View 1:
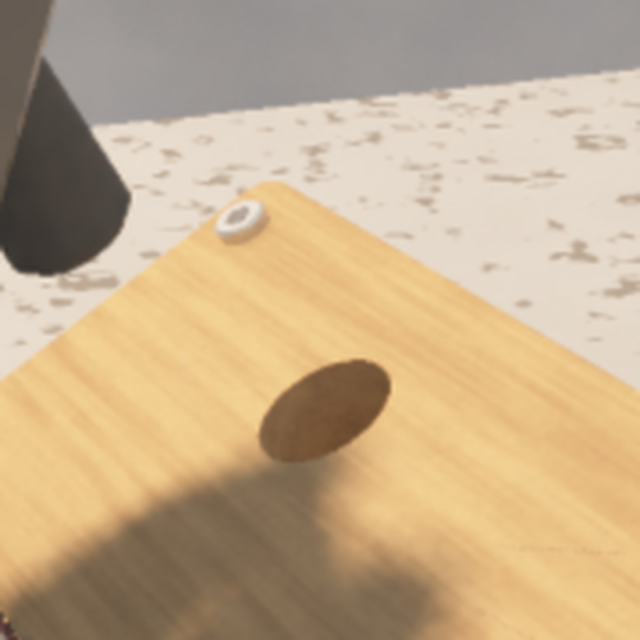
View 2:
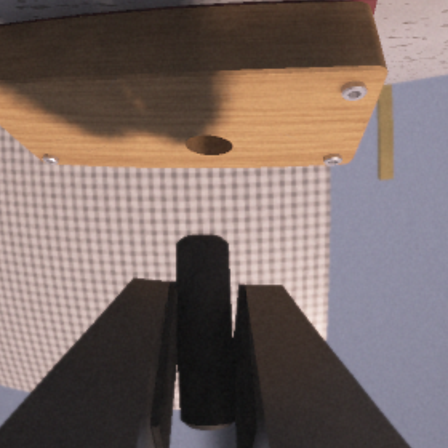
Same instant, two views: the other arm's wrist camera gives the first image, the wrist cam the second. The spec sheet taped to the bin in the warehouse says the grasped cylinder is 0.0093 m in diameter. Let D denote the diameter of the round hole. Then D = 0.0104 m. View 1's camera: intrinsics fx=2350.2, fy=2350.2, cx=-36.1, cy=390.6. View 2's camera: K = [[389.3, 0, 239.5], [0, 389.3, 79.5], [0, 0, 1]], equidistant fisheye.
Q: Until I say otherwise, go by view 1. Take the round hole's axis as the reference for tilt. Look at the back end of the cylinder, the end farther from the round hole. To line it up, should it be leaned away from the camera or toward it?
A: Toward it
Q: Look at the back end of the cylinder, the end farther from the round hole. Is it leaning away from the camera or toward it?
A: Away
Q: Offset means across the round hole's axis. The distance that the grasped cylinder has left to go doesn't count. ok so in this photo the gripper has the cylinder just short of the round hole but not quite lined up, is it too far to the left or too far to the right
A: too far to the left
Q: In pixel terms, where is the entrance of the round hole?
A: (324, 410)
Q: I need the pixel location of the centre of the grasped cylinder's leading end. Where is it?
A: (80, 243)
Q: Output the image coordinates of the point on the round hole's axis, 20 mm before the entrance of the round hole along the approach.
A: (190, 197)
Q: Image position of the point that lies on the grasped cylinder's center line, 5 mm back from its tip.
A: (41, 185)
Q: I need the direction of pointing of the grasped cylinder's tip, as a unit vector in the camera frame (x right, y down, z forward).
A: [0.53, 0.74, 0.42]
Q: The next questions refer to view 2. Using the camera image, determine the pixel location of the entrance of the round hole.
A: (208, 145)
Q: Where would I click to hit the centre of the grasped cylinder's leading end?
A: (202, 238)
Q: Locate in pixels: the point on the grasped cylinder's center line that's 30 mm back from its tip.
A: (208, 404)
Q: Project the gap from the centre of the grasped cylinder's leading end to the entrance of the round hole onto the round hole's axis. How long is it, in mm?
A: 21.8 mm
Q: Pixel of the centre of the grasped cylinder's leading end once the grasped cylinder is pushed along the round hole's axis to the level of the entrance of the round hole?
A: (208, 129)
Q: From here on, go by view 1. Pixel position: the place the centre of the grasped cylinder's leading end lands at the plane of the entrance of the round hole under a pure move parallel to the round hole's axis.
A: (231, 471)
